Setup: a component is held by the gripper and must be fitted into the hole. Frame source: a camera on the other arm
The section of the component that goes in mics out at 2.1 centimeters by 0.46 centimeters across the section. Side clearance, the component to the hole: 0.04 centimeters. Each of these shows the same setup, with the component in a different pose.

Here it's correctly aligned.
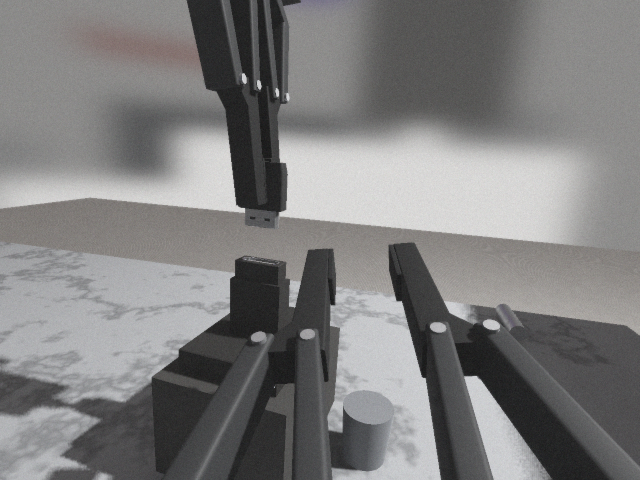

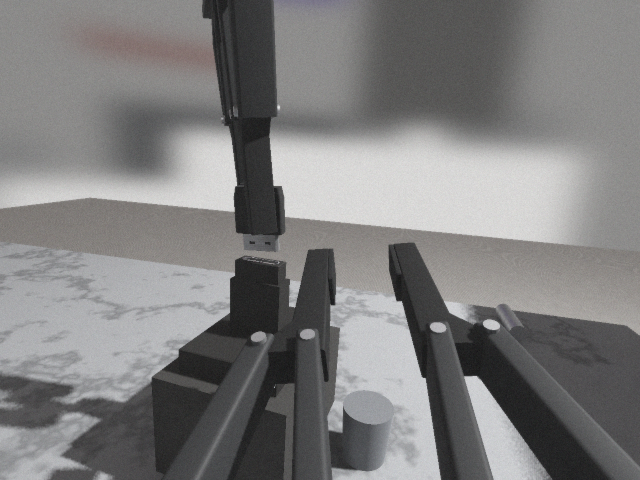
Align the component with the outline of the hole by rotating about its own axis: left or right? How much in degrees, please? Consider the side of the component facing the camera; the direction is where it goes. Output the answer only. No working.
Left, 8 deg
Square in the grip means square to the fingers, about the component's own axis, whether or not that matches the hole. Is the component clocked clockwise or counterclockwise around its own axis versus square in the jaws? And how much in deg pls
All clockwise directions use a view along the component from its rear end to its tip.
Clockwise, 30 deg
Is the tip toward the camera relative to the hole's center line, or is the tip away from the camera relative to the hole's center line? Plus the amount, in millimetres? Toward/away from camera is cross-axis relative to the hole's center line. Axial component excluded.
Toward, 2.1 mm
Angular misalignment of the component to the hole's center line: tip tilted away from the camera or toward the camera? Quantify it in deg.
Away, 3 deg
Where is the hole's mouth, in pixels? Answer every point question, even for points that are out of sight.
(260,260)
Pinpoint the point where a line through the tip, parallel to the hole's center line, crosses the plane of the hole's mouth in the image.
(261,261)

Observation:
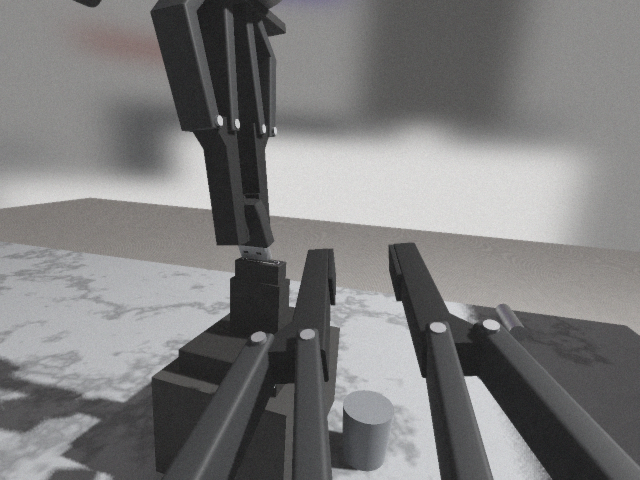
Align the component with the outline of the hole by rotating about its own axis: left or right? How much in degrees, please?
Right, 9 deg
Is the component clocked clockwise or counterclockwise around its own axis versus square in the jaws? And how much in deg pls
Clockwise, 10 deg
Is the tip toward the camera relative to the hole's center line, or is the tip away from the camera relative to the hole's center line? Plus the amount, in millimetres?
Away, 1.1 mm
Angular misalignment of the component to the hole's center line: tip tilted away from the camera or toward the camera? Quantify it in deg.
Away, 15 deg
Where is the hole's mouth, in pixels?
(260,260)
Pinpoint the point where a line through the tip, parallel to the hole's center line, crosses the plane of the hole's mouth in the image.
(256,260)

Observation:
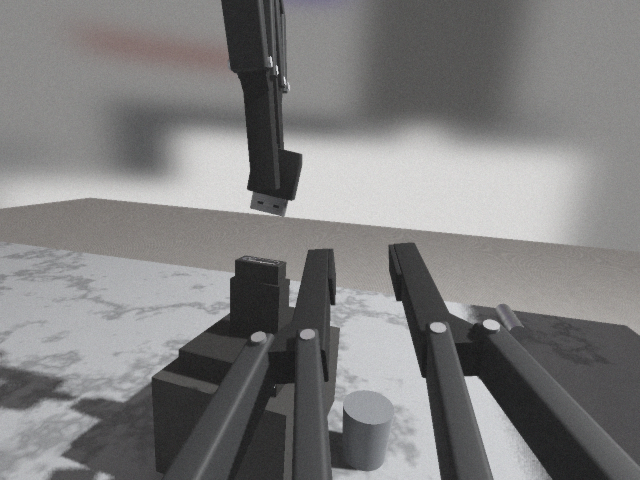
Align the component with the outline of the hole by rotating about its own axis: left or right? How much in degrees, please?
Left, 14 deg
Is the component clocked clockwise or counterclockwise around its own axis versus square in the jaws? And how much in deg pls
0 deg
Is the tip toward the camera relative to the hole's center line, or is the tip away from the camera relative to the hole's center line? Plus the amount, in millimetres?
Away, 3.9 mm
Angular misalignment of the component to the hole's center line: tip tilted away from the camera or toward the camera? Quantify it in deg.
Away, 3 deg
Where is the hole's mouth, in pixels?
(260,260)
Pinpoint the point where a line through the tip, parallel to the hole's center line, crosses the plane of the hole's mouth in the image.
(266,258)

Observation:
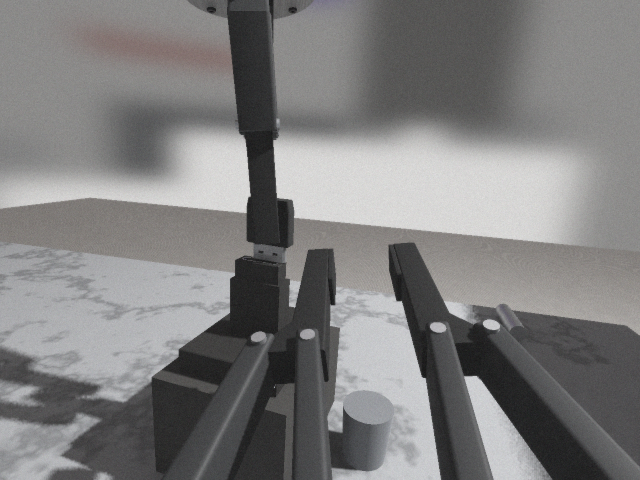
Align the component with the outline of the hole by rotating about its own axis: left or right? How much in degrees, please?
Right, 2 deg
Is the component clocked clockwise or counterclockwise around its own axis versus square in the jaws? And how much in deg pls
Clockwise, 27 deg
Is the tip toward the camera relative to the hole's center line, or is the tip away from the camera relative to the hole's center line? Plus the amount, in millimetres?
Away, 0.7 mm
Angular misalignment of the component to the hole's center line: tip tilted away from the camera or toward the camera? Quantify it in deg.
Away, 3 deg
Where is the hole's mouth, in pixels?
(260,260)
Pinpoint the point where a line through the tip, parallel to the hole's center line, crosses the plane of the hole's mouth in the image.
(269,260)

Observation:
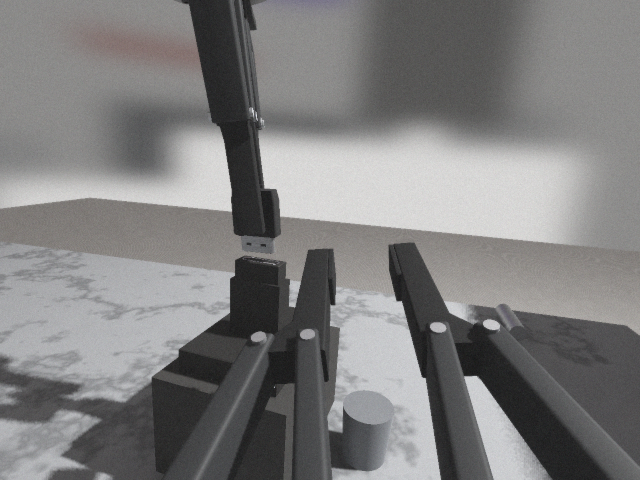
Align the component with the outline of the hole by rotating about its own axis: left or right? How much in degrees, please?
Right, 1 deg
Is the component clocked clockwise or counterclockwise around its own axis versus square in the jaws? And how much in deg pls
Clockwise, 22 deg
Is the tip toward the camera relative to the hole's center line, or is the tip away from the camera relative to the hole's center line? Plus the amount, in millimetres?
Away, 2.0 mm
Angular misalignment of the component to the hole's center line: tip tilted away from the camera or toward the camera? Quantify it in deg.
Away, 4 deg
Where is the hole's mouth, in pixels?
(260,260)
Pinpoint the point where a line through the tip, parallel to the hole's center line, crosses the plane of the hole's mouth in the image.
(258,259)

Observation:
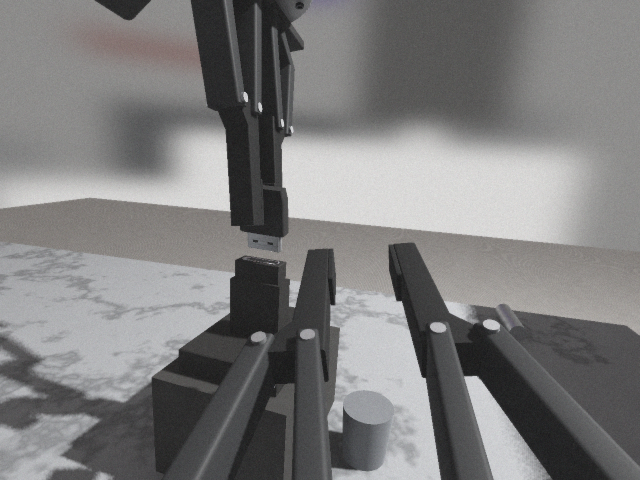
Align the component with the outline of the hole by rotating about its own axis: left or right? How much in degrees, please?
0 deg
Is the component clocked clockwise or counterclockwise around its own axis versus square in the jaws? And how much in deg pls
Counterclockwise, 1 deg
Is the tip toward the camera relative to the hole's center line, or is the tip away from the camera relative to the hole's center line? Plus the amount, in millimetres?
Toward, 1.2 mm
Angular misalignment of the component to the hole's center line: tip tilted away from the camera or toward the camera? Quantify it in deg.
Away, 10 deg
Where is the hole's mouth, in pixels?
(260,260)
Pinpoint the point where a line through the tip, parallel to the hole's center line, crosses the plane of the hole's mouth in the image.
(264,261)

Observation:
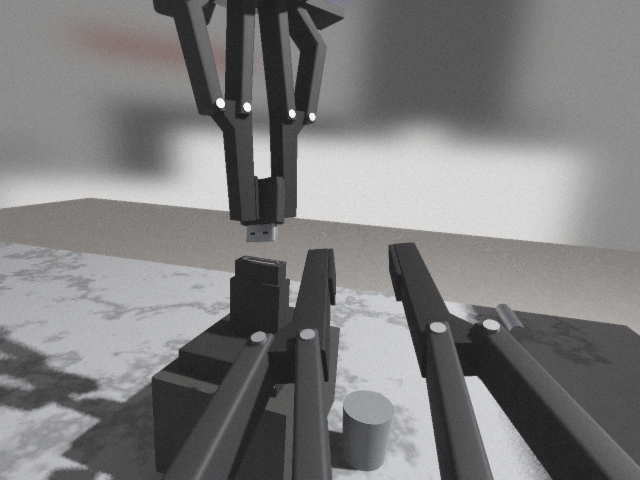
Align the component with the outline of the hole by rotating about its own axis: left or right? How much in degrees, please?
Right, 12 deg
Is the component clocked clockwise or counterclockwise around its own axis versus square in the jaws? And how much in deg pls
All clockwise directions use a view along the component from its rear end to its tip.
Counterclockwise, 21 deg
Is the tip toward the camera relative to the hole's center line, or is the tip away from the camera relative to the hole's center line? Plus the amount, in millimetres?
0.0 mm
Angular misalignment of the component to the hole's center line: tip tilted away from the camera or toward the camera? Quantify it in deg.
Toward, 20 deg
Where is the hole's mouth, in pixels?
(260,260)
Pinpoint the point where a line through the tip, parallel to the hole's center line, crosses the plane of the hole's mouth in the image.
(260,260)
